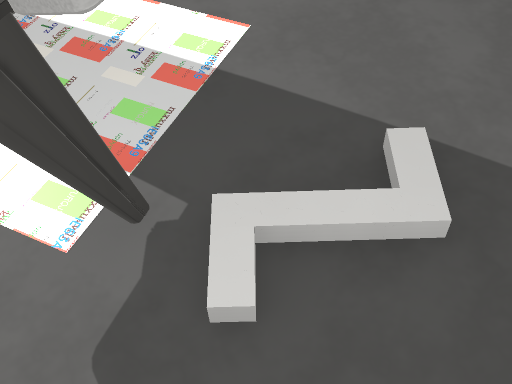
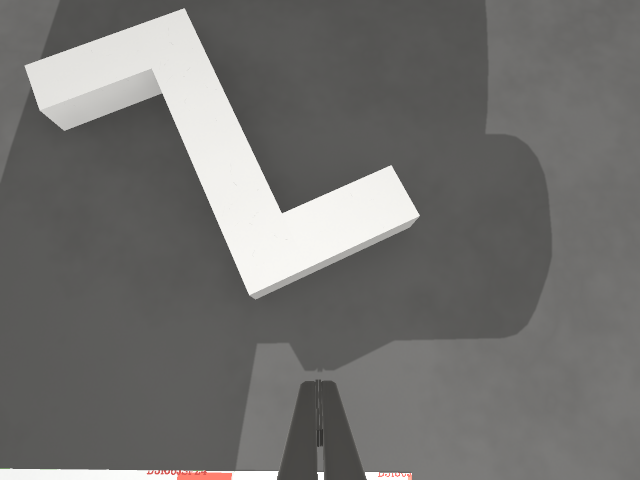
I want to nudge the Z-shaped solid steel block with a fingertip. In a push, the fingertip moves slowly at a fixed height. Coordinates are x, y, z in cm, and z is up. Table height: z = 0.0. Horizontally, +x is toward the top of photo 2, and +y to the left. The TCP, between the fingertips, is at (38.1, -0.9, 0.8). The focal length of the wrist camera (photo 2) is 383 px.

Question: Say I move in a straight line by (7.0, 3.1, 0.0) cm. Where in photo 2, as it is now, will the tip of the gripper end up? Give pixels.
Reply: (234, 183)

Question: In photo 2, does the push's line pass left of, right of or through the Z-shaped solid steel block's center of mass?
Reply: Through it

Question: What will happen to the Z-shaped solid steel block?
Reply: It slides along with almost no turn.

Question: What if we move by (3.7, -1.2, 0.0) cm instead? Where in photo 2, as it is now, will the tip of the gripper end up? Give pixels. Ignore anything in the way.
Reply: (352, 274)

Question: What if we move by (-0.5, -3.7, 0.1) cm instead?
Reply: (435, 403)
